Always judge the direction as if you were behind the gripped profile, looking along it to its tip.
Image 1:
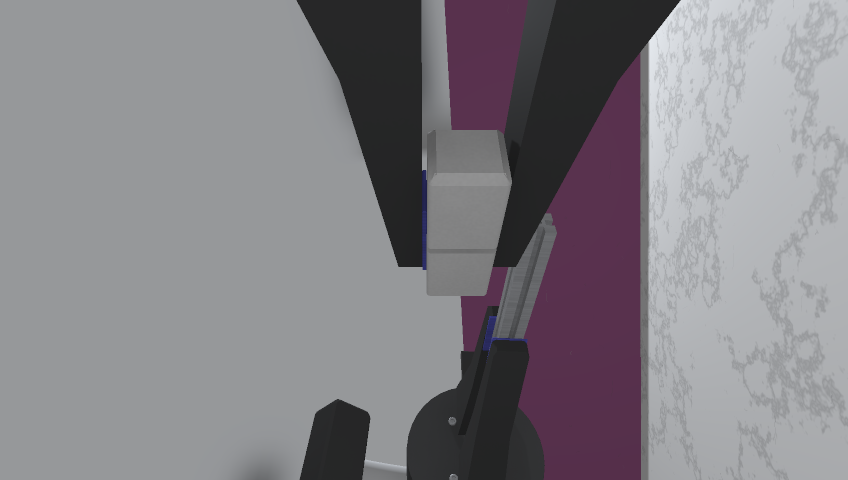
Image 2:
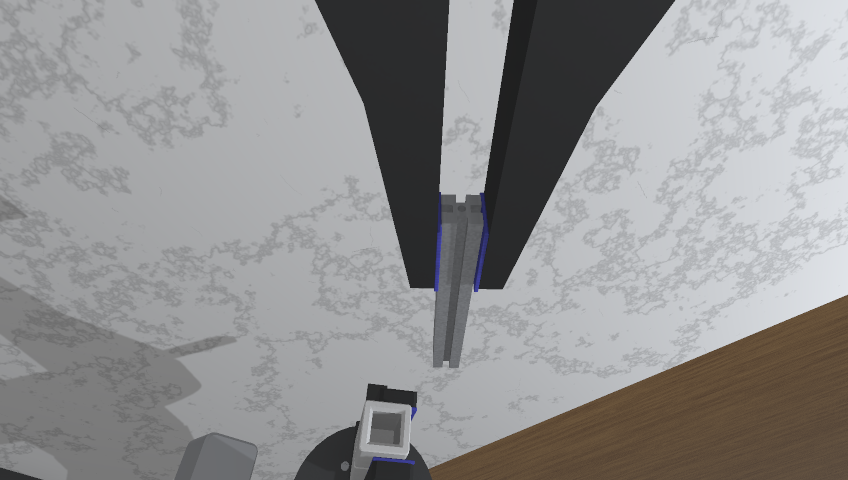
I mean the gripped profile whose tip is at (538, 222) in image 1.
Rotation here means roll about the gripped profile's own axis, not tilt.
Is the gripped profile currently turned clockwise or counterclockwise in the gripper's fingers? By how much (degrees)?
0.0°

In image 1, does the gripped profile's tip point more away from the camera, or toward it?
Toward
